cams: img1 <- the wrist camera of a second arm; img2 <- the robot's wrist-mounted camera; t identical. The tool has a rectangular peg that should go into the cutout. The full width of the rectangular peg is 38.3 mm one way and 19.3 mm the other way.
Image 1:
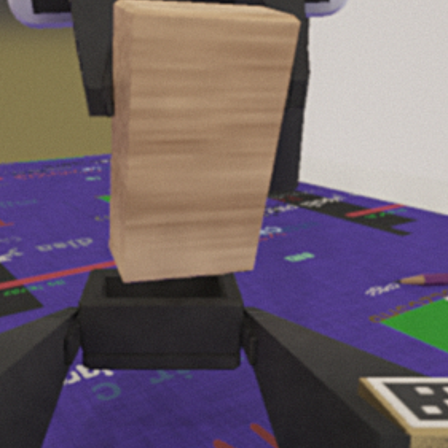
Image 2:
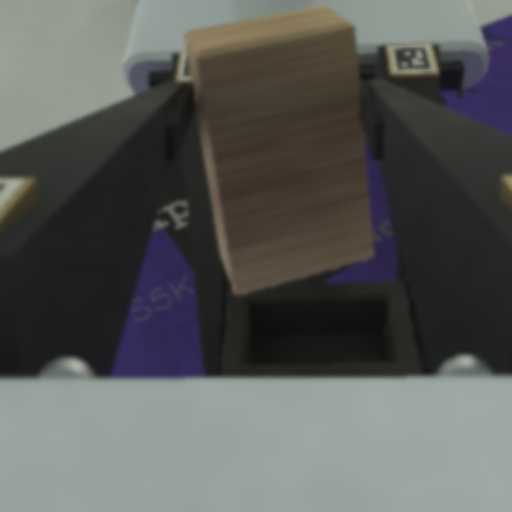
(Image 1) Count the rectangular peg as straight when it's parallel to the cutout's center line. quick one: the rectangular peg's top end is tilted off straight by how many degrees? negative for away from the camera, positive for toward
+11°
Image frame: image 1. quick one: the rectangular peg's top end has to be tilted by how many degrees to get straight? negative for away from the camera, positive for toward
-11°
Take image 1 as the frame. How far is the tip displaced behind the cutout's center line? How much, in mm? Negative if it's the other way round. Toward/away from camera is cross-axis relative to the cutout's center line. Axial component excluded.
-12.9
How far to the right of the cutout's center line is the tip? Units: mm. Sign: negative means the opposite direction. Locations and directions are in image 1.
5.6
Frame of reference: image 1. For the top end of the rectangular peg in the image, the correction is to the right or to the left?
left
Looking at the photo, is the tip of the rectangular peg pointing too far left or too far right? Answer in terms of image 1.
It's pointing too far left.
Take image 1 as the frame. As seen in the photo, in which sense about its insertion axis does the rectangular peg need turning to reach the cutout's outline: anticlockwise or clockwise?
clockwise
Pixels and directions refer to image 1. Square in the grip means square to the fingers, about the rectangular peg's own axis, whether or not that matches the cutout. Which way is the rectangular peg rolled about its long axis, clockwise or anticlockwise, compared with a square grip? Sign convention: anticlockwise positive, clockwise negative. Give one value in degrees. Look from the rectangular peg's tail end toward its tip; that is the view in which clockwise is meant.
16
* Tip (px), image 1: [179, 261]
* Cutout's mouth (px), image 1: [161, 284]
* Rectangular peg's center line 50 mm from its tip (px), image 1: [197, 87]
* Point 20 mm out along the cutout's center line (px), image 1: [161, 225]
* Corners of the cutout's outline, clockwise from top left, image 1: [105, 273], [218, 273], [224, 296], [98, 296]
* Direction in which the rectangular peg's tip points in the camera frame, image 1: [-0.07, 0.84, 0.53]
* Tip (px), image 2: [295, 259]
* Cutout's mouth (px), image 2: [318, 328]
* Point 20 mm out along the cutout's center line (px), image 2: [317, 276]
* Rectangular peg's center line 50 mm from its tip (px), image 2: [274, 92]
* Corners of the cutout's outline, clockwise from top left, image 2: [247, 300], [386, 296], [396, 359], [244, 363]
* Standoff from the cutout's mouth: 12.6 mm
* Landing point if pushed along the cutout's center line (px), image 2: [297, 290]
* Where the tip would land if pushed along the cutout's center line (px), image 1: [179, 300]
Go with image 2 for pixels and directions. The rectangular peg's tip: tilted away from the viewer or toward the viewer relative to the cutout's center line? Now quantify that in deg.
Toward, 11°
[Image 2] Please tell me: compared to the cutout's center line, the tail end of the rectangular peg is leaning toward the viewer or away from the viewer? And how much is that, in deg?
Away, 11°
